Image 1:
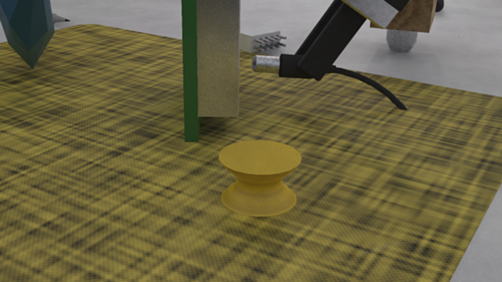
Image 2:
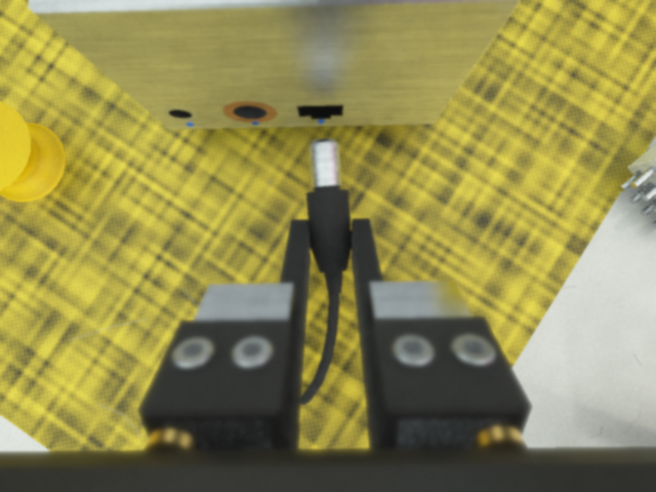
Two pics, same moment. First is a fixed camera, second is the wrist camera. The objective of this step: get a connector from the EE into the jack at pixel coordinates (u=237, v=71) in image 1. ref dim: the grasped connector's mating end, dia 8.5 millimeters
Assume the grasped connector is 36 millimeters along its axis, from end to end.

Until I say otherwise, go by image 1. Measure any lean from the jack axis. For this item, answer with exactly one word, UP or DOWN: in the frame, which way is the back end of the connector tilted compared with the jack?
DOWN
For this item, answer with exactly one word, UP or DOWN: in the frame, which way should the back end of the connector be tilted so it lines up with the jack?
UP
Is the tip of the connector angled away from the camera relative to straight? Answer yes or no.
no
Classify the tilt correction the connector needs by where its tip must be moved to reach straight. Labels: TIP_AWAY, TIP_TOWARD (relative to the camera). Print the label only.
TIP_AWAY
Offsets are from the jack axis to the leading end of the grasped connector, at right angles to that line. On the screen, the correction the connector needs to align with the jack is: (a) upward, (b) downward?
(b) downward
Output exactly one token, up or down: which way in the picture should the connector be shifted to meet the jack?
down
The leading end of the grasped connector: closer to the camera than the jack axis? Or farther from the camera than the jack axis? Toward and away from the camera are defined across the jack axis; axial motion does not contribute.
farther
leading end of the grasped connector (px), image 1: (252, 63)
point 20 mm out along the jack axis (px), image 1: (280, 71)
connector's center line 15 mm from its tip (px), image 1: (282, 65)
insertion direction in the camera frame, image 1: [-1.00, 0.00, -0.05]
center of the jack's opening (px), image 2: (250, 112)
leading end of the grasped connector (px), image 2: (323, 141)
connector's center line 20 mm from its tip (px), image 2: (328, 213)
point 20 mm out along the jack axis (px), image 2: (250, 184)
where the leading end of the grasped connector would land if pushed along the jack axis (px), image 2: (322, 113)
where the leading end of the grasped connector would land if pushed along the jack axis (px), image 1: (236, 63)
